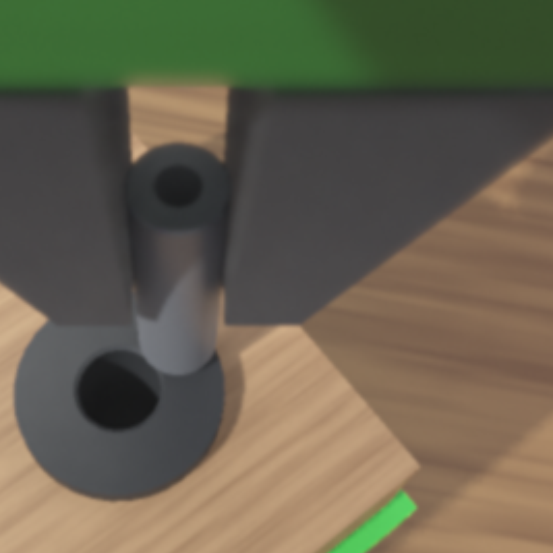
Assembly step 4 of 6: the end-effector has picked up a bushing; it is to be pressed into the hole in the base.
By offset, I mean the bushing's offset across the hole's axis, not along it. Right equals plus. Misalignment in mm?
6.4 mm
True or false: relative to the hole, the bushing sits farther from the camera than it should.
True
